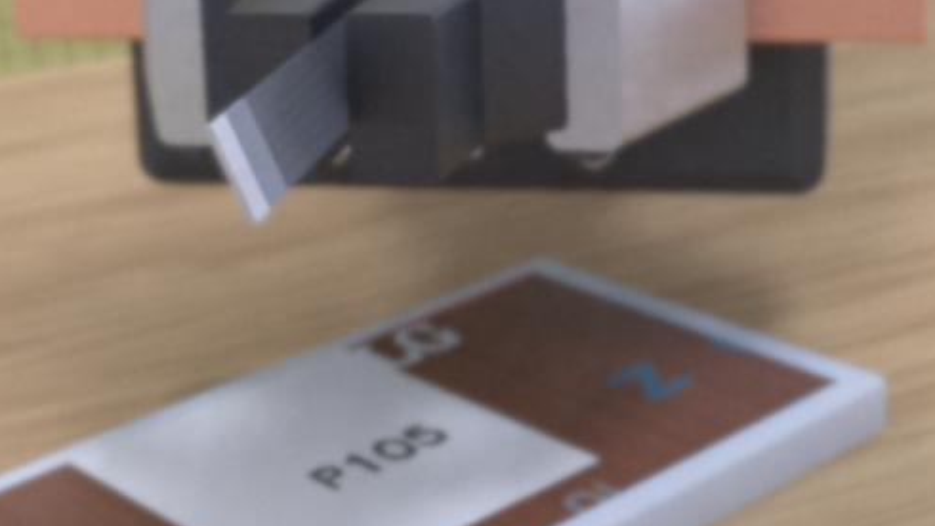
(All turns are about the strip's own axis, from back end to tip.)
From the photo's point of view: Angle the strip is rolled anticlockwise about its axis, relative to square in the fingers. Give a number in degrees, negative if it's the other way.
23
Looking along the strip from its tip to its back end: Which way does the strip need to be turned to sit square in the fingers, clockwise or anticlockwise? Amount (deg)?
clockwise, 23 degrees
